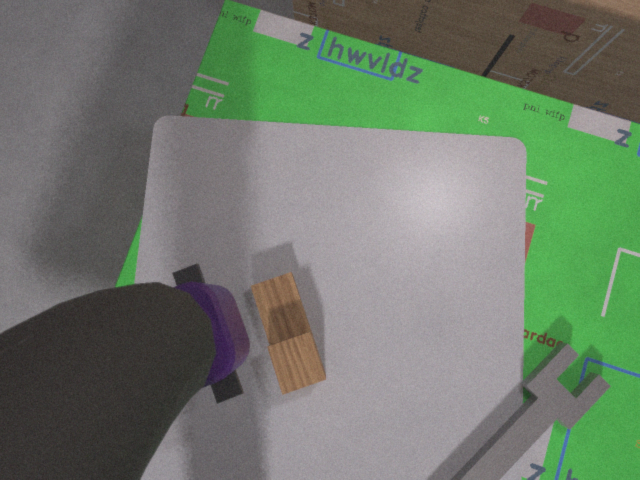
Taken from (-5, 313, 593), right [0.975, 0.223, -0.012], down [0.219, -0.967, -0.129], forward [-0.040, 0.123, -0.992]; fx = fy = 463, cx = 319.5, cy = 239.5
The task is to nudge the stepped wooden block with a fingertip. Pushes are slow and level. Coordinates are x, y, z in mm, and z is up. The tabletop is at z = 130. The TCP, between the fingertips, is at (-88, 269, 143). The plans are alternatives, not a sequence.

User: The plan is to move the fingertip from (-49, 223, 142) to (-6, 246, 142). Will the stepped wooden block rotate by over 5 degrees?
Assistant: Yes

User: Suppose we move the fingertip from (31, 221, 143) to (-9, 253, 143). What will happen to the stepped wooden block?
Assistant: It slides along with almost no turn.

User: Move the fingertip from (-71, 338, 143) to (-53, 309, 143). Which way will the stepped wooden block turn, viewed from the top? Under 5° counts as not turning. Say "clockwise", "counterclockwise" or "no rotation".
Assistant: no rotation
